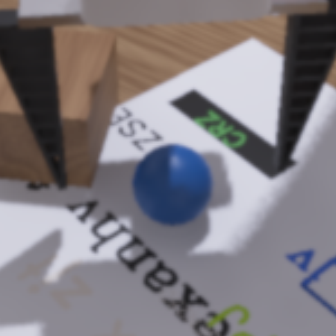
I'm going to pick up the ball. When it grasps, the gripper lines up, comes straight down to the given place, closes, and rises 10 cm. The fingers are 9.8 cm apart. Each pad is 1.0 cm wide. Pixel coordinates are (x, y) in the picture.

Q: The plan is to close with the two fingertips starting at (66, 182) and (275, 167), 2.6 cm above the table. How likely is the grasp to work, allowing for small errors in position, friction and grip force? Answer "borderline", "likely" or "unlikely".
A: borderline
